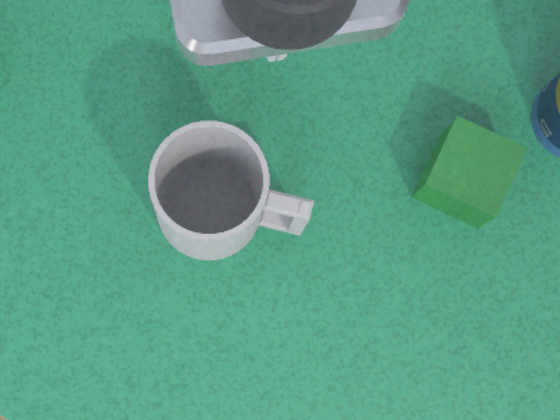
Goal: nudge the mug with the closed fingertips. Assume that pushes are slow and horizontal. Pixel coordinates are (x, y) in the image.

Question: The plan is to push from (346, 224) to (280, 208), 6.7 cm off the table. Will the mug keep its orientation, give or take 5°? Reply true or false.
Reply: true
